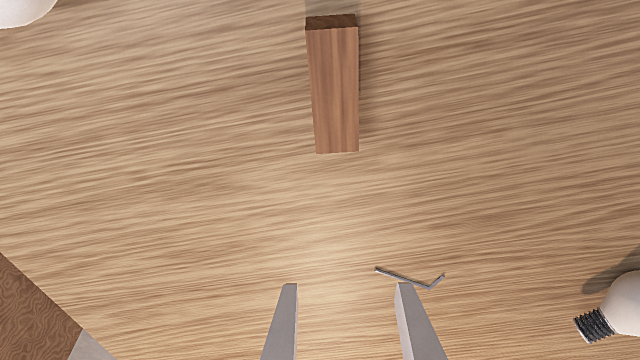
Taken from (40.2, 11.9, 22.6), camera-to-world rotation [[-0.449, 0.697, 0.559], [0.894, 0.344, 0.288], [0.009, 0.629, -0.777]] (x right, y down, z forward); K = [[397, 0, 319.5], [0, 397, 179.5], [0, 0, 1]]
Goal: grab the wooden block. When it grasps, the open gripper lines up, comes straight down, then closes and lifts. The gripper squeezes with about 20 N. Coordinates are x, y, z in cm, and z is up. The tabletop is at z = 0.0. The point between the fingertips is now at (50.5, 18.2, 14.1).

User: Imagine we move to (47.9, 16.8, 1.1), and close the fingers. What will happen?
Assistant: It's held firmly, and lifts cleanly.

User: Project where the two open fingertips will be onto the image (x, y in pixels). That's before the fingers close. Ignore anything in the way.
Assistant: (302, 66) and (364, 66)

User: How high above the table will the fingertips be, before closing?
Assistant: 1.1 cm

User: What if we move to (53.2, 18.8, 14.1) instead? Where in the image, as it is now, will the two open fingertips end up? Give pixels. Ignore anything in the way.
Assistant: (282, 332) and (369, 331)

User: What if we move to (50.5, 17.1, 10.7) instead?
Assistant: (276, 216) and (360, 215)

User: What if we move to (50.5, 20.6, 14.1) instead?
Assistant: (356, 308) and (449, 307)

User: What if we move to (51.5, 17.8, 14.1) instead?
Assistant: (277, 304) and (371, 303)

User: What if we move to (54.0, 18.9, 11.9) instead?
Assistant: (282, 296) and (358, 295)

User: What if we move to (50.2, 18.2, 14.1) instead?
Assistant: (301, 286) and (400, 285)

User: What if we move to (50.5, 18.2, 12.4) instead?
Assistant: (299, 254) and (388, 253)

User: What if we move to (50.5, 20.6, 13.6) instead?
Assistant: (354, 296) and (445, 295)
